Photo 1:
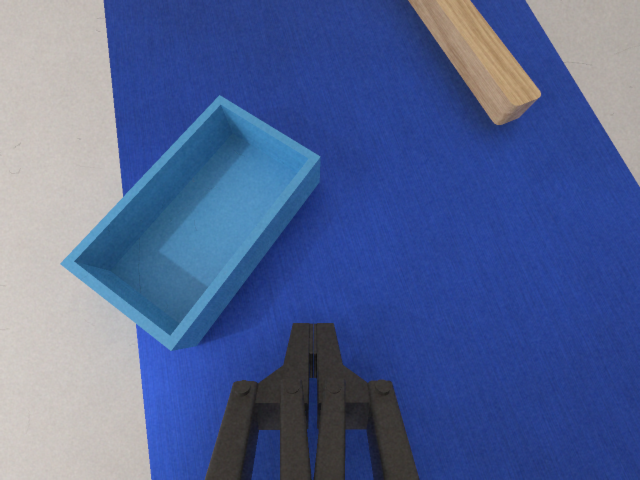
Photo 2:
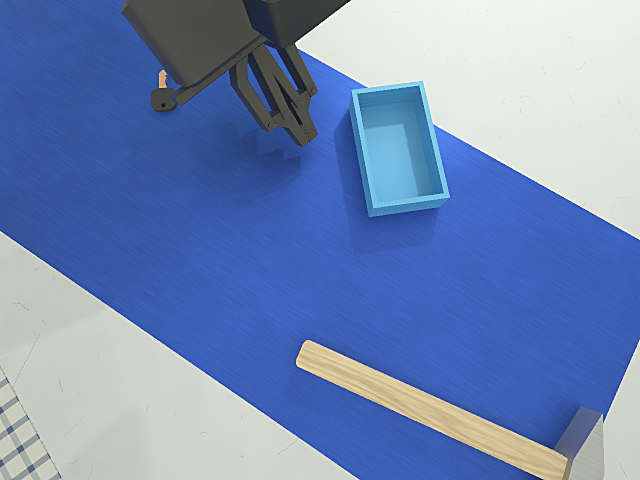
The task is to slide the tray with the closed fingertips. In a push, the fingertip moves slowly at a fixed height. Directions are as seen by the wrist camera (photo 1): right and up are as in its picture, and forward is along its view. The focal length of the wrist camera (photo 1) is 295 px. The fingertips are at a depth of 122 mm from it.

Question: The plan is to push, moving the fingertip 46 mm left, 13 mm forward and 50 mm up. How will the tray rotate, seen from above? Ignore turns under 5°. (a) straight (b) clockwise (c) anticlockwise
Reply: a

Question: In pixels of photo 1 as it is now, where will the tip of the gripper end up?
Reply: (213, 217)

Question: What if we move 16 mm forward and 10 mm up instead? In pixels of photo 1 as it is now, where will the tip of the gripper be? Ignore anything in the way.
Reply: (314, 302)

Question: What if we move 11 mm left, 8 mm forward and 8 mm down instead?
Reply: (289, 347)

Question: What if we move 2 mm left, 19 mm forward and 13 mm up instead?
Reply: (310, 294)

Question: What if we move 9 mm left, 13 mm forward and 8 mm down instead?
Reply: (293, 343)
